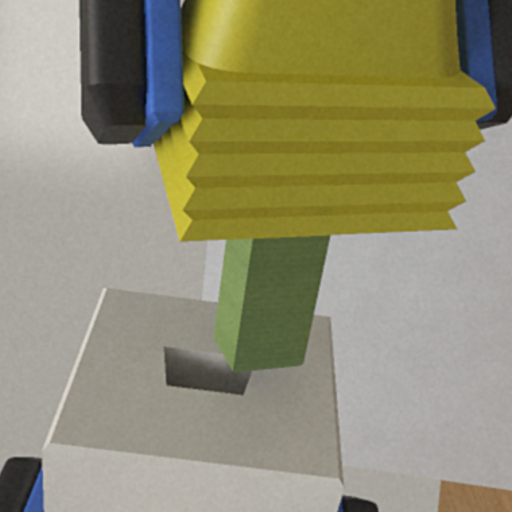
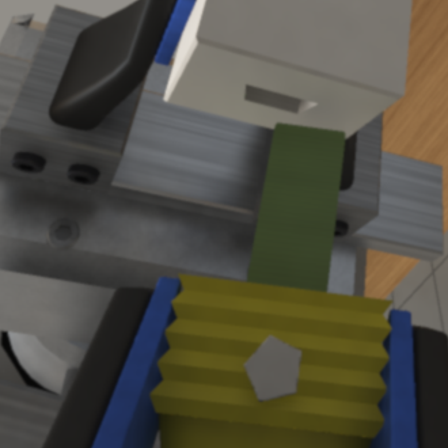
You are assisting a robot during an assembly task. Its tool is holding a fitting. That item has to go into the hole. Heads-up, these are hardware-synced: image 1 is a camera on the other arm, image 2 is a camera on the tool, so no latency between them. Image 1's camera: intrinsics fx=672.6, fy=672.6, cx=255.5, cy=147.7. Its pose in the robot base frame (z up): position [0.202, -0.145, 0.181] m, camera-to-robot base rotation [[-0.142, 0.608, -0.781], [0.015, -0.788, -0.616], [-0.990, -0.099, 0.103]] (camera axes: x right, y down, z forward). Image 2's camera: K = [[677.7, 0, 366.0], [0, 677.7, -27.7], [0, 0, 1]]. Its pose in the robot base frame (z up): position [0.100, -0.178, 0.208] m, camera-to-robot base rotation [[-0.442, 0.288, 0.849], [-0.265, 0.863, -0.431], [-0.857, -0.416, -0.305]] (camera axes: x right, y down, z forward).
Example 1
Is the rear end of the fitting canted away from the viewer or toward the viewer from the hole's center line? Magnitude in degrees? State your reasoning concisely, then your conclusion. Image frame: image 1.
Tip at (262, 353)
20 mm back along its center line: (300, 134)
If it were straight, that would be at (300, 137)
The difference has a component of 3.3 px away from the viewer
At about 6.48 px/mm, that's 3.3 / 6.48 = 0.5 mm
Its rear end leans asin(0.5 / 20) = 1° that way, so its tip points toward the viewer
=> Away, 1 degree
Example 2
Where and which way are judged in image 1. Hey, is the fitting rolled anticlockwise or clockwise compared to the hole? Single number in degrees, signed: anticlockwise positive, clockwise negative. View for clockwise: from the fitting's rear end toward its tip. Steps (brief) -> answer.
Across its tip, its midline runs from (218, 357) to (304, 349)
Matched to the hole, that would run from (217, 347) to (306, 358)
So it's rolled about 17° anticlockwise
=> 17
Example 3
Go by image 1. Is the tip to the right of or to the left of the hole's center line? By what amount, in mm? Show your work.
Tip at (262, 353), hole at (207, 370)
Gap along the axis ≈ 2.6 mm
Pushed straight in, it lands at (258, 376)
Its miss has a component of 50.6 px to the right
Scale that way ≈ 11.94 px/mm
Offset = 50.6 / 11.94 = 4.2 mm
=> Right, 4.2 mm
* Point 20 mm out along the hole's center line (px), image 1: (233, 163)
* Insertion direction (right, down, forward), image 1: [-0.13, 0.88, 0.47]
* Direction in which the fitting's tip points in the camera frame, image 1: [-0.13, 0.89, 0.44]
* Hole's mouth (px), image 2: (276, 100)
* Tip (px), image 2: (310, 133)
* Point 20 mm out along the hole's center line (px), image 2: (238, 302)
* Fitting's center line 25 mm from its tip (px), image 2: (269, 406)
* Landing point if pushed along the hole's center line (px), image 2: (313, 110)
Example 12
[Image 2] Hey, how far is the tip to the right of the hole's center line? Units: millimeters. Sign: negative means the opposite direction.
4.1
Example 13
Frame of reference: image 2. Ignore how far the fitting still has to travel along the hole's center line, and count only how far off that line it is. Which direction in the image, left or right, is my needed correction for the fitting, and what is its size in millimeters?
Left, 4.1 mm
